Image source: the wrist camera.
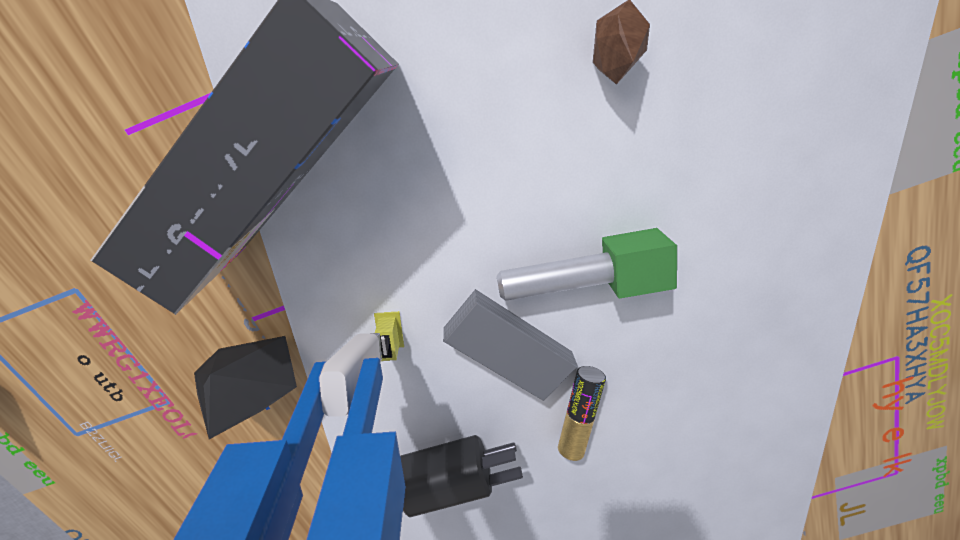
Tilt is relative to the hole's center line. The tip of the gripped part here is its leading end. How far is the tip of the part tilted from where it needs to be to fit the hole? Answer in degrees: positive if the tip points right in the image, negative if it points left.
+10°
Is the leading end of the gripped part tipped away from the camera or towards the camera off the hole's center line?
away
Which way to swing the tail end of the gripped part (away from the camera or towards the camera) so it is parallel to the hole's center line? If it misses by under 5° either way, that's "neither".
away
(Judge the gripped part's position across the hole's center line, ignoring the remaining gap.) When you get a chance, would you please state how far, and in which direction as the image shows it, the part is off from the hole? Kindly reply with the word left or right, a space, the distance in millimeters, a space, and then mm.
left 4 mm
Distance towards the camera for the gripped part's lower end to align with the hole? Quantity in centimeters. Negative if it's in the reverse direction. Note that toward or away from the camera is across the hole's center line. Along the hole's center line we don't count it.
-0.3
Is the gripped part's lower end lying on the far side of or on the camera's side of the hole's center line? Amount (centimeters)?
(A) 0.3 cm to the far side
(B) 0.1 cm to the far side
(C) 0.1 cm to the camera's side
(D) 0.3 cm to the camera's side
D
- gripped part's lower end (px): [375, 346]
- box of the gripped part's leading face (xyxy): [369, 332, 382, 360]
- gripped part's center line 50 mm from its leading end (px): [334, 393]
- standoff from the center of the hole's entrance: 0.6 cm
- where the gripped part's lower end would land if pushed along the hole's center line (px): [377, 338]
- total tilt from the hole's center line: 18°
